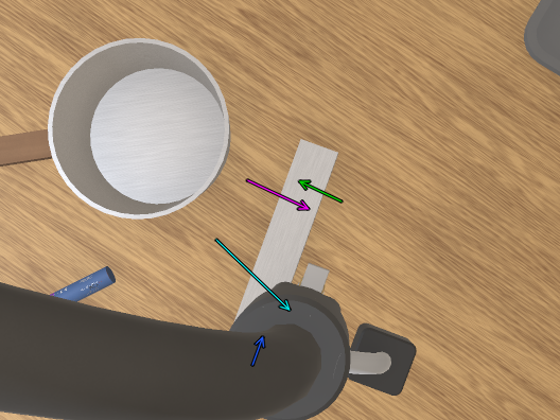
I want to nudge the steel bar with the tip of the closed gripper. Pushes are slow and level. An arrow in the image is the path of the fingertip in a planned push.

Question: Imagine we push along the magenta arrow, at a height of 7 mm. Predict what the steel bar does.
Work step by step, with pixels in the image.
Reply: The push goes from [247, 180] to [307, 208].
In the image, it goes mostly right.
The center of mass is at [285, 241].
The push's line passes above the center of mass.
Pushing right, above the center of mass, turns it clockwise.
Answer: It slides, and turns clockwise by about 20° (seen from above).
